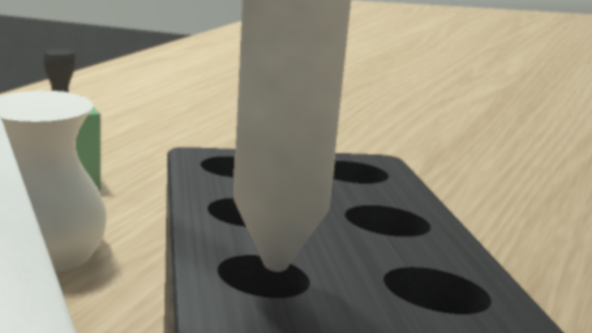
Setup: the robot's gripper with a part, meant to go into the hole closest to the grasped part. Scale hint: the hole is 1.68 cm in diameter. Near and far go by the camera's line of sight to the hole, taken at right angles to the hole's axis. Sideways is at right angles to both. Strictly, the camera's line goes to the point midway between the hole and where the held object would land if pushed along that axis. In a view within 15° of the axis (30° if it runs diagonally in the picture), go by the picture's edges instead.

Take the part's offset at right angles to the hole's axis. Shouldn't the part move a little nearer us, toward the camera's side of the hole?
No
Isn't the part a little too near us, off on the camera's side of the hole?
Yes
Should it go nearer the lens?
No
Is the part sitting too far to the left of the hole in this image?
No
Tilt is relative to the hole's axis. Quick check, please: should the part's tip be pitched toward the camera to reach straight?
Yes
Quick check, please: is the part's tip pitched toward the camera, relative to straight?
No
